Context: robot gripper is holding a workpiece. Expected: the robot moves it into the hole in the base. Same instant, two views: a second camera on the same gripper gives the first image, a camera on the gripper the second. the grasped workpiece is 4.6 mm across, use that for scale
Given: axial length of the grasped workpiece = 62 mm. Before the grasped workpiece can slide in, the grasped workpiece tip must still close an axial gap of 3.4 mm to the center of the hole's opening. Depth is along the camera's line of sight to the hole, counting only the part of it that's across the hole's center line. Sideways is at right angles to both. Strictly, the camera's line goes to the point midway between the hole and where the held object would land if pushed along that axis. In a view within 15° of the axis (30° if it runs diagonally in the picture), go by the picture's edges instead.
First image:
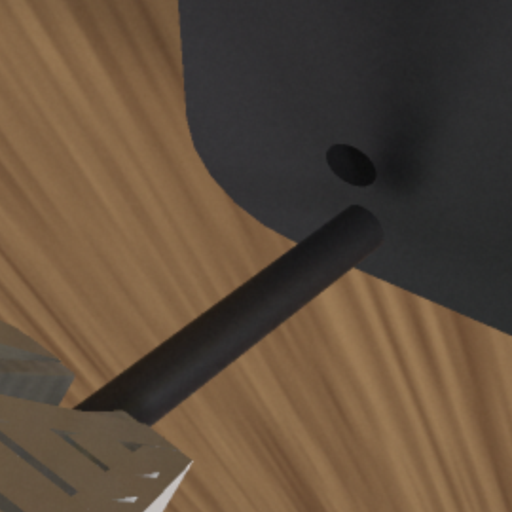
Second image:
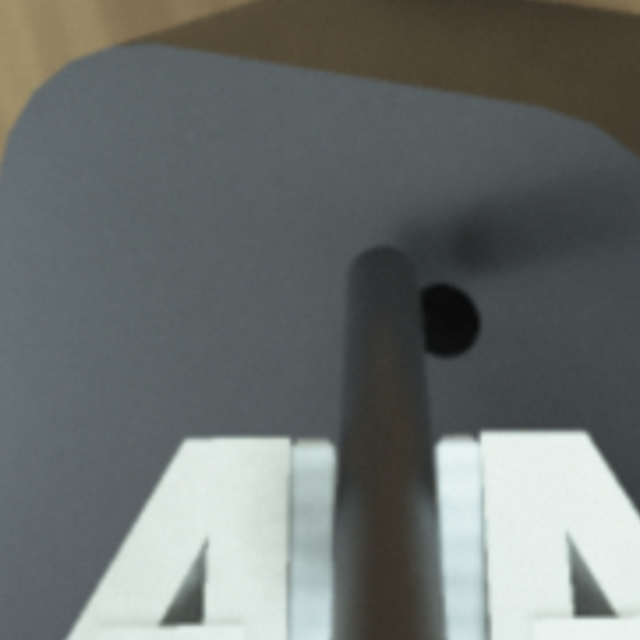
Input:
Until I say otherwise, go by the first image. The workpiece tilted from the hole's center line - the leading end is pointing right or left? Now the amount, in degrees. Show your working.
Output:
Leading end at (367, 224)
20 mm back along its center line: (204, 347)
If it were straight, that would be at (271, 385)
The difference has a component of 77.1 px left
At about 12.71 px/mm, that's 77.1 / 12.71 = 6.1 mm
Its tail end leans asin(6.1 / 20) = 18° that way, so its leading end points right
Answer: right, 18 degrees
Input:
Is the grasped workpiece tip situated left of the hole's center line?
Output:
no
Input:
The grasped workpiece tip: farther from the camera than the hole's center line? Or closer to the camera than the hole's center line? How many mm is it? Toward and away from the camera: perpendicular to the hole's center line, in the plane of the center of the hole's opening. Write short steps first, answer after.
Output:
The first image: leading end at (367, 224), hole at (351, 165)
The second image: leading end at (382, 280), hole at (443, 320)
Let g be the gap along the axis, d the offset away from the first image's camera, and s the offset to the right in the first image
s ≈ 4.0 mm
In the first image it looks 3.8 mm out along the axis: 0.76 g + 0.65 d - 0.02 s = 3.8
In the second image it looks 1.2 mm out along the axis: 0.39 g - 0.84 d + 0.38 s = 1.2
Solving: g = 3.4 mm, d = 2.0 mm
Answer: farther, 2.0 mm
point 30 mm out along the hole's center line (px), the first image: (191, 415)
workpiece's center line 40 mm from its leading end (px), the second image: (387, 534)
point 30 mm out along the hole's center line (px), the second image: (276, 477)
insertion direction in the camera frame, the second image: [0.31, -0.06, 0.95]
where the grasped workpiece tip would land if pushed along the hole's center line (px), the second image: (398, 267)
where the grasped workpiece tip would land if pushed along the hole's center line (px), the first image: (381, 201)
